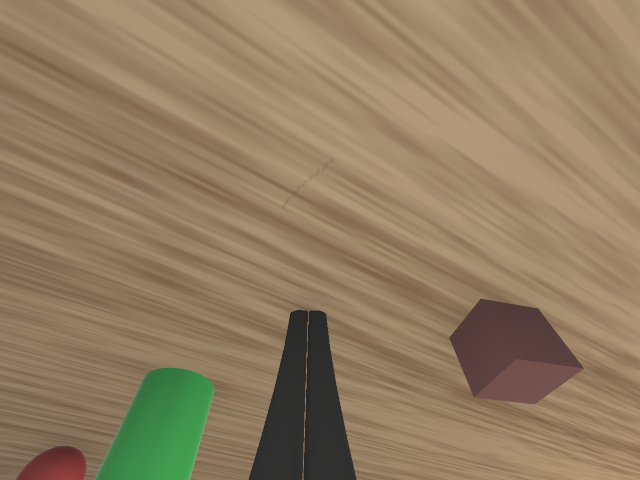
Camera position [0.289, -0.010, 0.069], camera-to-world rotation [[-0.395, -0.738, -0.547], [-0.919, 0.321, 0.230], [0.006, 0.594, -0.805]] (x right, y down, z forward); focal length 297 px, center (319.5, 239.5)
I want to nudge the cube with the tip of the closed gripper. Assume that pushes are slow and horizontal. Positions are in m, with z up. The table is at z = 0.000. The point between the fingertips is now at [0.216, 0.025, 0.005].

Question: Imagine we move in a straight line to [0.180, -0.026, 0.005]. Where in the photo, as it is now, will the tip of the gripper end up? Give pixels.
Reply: [477, 340]

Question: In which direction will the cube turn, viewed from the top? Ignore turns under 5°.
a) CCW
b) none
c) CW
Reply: a

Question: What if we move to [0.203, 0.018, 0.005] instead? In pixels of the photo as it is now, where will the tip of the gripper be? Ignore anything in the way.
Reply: [342, 335]

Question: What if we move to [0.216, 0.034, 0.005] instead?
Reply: [286, 324]
